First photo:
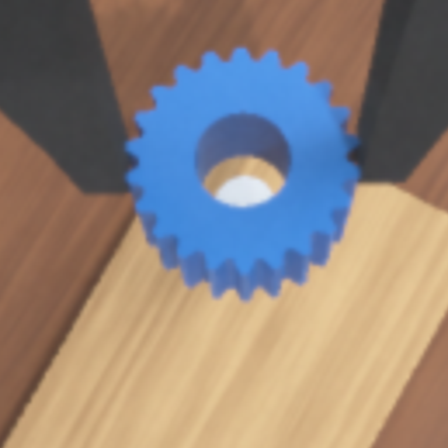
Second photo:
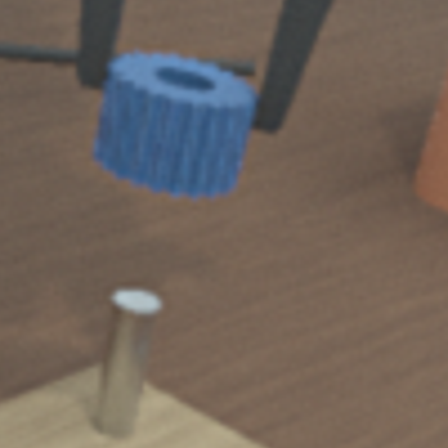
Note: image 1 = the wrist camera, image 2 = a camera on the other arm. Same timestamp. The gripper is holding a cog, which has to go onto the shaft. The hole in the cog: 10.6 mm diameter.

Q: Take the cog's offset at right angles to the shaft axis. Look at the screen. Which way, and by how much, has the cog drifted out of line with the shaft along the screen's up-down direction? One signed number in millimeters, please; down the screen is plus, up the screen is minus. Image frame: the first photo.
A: +7 mm

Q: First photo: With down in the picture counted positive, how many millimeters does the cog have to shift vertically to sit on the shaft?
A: -7 mm

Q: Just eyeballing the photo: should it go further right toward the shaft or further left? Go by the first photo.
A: It should go further left.
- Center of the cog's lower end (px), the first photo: (243, 198)
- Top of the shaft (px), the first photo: (244, 205)
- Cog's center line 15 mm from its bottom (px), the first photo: (242, 159)
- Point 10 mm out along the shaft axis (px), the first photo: (241, 186)
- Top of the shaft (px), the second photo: (137, 300)
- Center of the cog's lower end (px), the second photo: (164, 168)
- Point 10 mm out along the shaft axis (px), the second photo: (147, 250)
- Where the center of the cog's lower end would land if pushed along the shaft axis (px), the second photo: (136, 316)
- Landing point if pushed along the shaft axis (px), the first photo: (251, 251)
